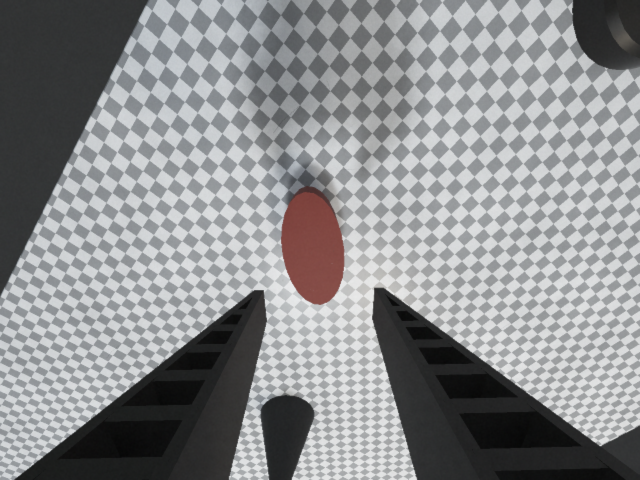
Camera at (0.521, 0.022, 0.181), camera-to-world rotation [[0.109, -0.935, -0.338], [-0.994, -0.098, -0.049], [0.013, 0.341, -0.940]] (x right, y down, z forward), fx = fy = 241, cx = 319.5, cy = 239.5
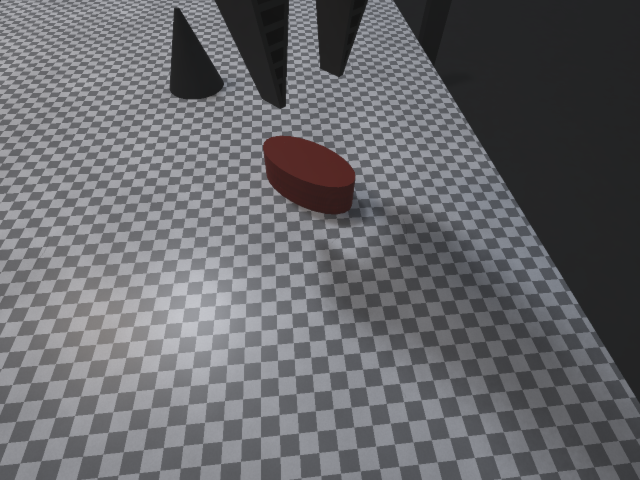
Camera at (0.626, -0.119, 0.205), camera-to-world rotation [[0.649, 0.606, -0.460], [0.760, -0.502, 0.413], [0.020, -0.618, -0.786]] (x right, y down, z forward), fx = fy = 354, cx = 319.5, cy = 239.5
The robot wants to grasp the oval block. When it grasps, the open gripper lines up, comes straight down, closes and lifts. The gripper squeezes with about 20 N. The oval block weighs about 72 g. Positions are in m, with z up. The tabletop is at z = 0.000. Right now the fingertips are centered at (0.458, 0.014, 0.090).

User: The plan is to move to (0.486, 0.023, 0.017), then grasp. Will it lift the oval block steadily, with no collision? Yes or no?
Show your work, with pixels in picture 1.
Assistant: Open fingertips: (275, 206) and (345, 205)
Their height above the table: 0.017 m
Way in: clear.
The fingers overlap it by 0.012 m from their tips.
Width at the pads: 0.036 m
Once gripped, the pads press on it about 15° from head-on.
Weight: about 72 g
Center of mass: (313, 245), 0.030 m horizontally from the middle of where it's gripped
The pads can hold that.
Answer: Yes

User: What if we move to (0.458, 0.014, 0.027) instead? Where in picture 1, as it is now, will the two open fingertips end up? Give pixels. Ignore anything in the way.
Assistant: (284, 251) and (354, 250)

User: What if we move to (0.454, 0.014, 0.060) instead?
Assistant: (276, 280) and (361, 278)

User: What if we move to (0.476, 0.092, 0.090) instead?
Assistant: (73, 252) and (192, 250)

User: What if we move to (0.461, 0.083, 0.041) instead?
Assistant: (170, 245) and (248, 243)

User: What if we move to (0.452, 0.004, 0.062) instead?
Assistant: (294, 286) and (378, 285)

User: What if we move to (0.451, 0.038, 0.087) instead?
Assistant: (213, 310) and (317, 308)

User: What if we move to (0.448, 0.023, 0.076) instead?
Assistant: (252, 305) and (347, 303)

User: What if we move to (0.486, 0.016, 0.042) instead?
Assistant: (281, 216) and (362, 215)
